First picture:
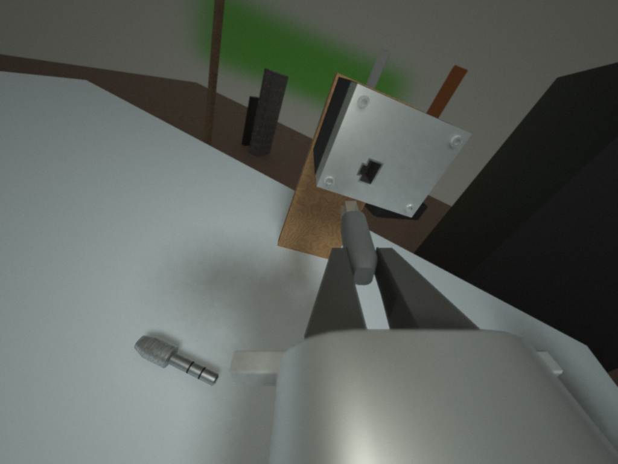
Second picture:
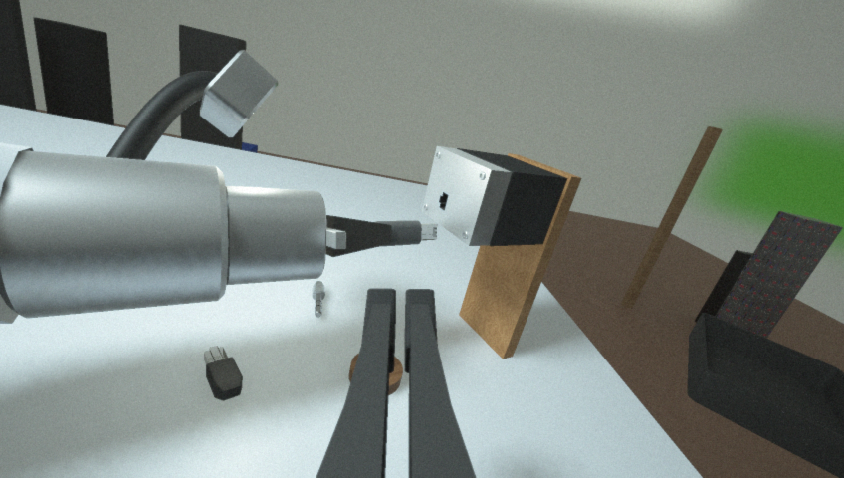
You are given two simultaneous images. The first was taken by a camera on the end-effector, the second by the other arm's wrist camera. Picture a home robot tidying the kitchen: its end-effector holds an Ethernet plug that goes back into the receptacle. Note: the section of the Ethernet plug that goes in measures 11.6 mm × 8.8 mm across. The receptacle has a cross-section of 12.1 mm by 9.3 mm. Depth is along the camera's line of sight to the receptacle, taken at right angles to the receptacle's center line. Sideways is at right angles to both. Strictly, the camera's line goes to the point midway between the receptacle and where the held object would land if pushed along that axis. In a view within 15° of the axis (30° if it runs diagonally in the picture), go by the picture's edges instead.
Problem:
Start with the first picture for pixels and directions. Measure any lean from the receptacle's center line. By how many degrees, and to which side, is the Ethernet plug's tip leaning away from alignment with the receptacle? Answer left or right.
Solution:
3 degrees, right

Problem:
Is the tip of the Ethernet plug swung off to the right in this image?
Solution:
Yes.

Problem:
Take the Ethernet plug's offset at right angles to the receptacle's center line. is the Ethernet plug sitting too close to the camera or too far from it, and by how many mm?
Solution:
too far from the camera, 16.0 mm

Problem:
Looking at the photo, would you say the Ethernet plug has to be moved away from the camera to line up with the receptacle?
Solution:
No

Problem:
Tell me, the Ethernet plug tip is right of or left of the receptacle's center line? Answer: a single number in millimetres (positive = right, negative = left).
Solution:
-18.3

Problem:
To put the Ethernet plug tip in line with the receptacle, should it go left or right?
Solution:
Right

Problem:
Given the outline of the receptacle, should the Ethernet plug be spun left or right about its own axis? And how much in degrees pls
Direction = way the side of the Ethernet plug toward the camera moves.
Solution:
Right, 19°

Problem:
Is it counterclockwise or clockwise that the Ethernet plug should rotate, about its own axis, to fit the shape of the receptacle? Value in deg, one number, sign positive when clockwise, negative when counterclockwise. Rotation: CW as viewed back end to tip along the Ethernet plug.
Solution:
19
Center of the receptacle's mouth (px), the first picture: [370, 172]
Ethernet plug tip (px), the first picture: [349, 209]
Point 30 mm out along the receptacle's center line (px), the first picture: [385, 198]
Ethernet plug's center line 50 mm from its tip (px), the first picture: [362, 271]
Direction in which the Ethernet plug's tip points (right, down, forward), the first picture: [0.03, -0.61, 0.79]
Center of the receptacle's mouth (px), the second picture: [443, 201]
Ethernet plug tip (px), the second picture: [434, 231]
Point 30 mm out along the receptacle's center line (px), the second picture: [408, 199]
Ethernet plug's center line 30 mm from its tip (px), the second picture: [399, 233]
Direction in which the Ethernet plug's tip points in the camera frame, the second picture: [0.86, -0.05, 0.51]
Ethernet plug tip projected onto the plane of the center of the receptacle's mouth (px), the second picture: [435, 231]
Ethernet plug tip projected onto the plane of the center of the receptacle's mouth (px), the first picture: [349, 208]
